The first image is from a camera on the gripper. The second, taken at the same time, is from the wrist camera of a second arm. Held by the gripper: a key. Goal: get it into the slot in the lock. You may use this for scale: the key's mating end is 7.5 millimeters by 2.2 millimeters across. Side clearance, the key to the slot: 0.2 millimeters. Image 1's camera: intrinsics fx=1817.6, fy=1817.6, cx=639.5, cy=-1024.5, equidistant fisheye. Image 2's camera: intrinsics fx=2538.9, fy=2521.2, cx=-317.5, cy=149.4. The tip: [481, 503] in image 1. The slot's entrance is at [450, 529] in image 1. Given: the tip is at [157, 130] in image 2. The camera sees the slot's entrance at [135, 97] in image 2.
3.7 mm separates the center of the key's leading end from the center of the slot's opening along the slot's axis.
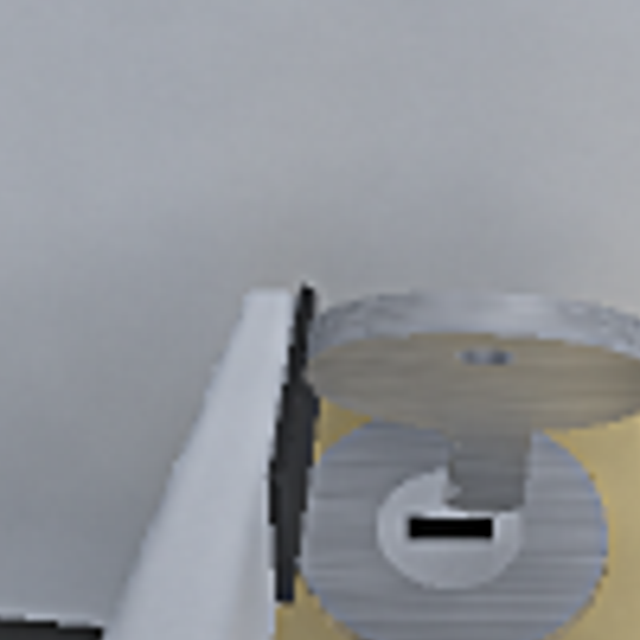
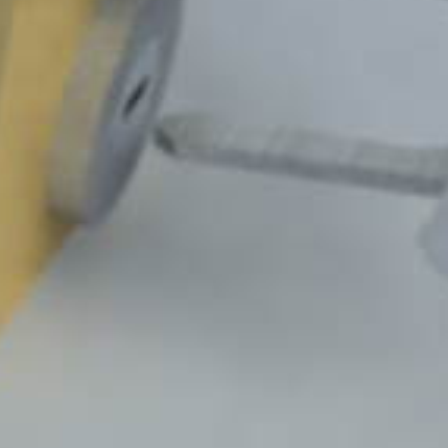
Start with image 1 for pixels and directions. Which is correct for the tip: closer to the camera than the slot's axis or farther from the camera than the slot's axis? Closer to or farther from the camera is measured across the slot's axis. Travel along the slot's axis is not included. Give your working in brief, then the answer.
Image 1: tip at [481, 503], slot at [450, 529]
Image 2: tip at [157, 130], slot at [135, 97]
Let g be the gap along the axis, d the offset away from image 1's camera, and s the offset to the right in image 1
s ≈ 2.9 mm
In image 1 it looks 2.7 mm out along the axis: 0.4 g + 0.92 d - 0.02 s = 2.7
In image 2 it looks 3.3 mm out along the axis: 0.98 g + 0.1 d - 0.17 s = 3.3
Solving: g = 3.7 mm, d = 1.4 mm
Final answer: Farther

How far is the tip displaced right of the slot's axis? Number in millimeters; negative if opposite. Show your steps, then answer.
Tip at [481, 503], slot at [450, 529]
Gap along the axis ≈ 3.7 mm
Pushed straight in, it lands at [480, 518]
Its miss has a component of 30.8 px right
Scale that way ≈ 10.76 px/mm
Offset = 30.8 / 10.76 = 2.9 mm
Final answer: 2.9

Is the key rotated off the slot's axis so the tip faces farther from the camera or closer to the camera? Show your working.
If it were straight, the key would be seen about 25° from end-on
It's seen about 14° from end-on
Its back end leans 25 - 14 = 11° closer to the camera, so its tip points farther from the camera
Final answer: Farther

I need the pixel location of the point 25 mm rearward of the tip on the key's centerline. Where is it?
[483, 437]

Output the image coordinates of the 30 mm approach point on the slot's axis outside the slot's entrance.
[448, 395]

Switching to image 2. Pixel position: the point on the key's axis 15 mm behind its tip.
[299, 151]

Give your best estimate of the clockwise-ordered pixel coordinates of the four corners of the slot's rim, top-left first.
[149, 70], [145, 92], [120, 124], [125, 102]

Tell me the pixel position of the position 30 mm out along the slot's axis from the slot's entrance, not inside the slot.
[414, 184]

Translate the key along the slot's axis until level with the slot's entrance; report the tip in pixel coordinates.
[124, 120]

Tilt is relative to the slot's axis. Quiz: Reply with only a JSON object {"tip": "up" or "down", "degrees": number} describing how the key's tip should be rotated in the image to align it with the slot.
{"tip": "up", "degrees": 9}

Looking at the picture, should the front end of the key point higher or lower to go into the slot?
higher
